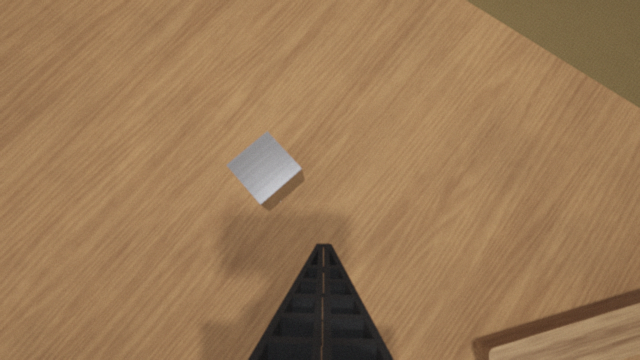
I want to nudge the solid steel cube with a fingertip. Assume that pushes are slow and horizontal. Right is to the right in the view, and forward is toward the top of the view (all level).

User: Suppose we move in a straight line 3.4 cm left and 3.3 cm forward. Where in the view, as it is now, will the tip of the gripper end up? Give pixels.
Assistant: [263, 196]

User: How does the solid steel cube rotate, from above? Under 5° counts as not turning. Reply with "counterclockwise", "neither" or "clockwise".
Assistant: clockwise
